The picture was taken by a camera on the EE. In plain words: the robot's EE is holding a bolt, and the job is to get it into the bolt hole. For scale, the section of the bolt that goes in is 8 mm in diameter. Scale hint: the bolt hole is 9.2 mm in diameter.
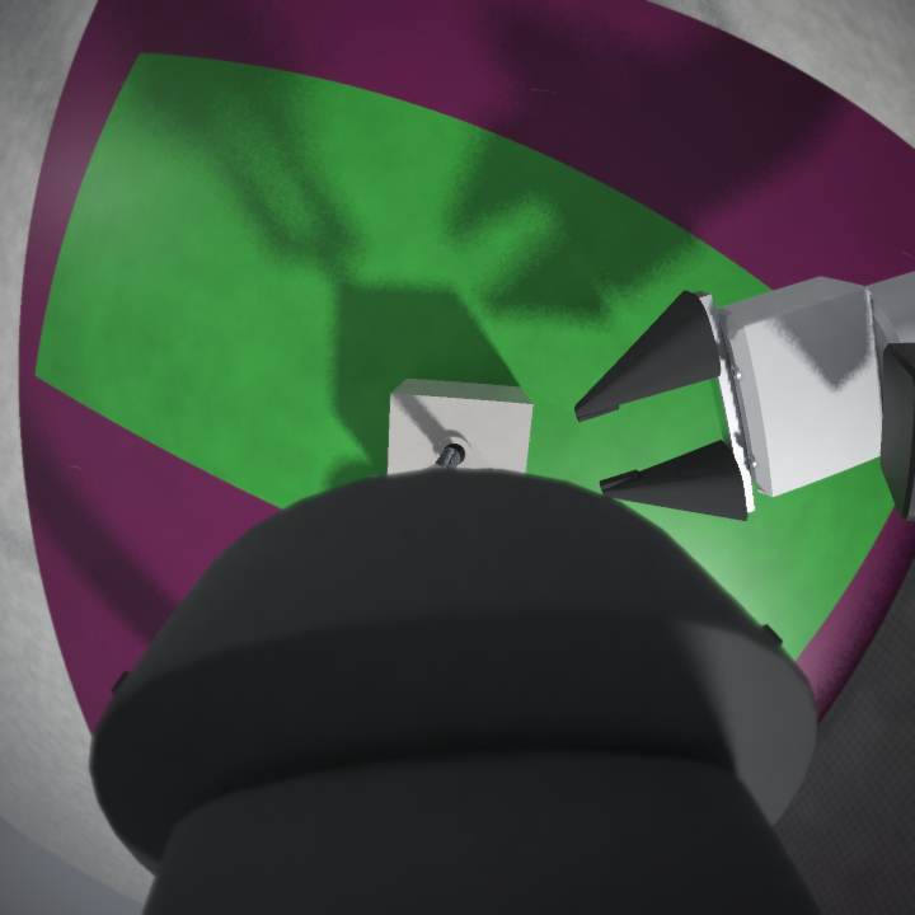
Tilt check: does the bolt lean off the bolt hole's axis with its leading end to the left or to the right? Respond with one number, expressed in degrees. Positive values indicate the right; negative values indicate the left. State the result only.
+7
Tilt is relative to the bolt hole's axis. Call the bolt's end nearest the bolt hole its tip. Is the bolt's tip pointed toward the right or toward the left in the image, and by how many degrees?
Toward the right, 7°
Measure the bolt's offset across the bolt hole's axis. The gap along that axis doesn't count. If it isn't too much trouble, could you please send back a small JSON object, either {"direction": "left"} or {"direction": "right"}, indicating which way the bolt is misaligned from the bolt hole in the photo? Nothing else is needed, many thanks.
{"direction": "left"}
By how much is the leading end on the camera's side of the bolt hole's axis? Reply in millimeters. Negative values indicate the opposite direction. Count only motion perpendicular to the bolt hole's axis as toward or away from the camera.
-0.6
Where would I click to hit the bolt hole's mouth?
(454, 454)
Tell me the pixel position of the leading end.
(450, 457)
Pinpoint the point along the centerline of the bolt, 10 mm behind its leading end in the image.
(446, 464)
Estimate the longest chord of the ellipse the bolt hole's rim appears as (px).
23
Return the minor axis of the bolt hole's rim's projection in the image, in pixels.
22
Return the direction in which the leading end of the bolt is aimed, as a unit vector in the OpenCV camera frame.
[0.16, -0.27, 0.95]
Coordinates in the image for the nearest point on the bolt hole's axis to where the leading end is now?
(453, 456)
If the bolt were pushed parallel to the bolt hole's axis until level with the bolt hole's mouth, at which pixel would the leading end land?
(451, 455)
